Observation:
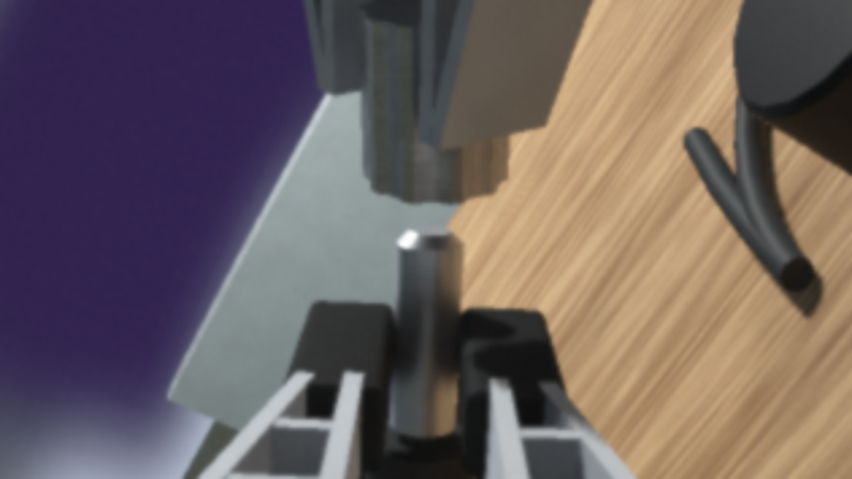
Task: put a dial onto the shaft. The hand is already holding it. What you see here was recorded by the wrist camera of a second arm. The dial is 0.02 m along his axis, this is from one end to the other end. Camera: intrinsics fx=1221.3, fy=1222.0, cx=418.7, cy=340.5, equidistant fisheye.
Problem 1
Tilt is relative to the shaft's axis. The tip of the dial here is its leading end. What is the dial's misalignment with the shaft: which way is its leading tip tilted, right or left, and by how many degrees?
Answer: Right, 2.5 degrees

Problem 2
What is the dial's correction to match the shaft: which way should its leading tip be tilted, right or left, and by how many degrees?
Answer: Left, 2.5 degrees

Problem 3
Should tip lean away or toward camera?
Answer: toward

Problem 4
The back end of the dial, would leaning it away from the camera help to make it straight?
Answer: Yes

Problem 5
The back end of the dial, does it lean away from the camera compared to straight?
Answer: No
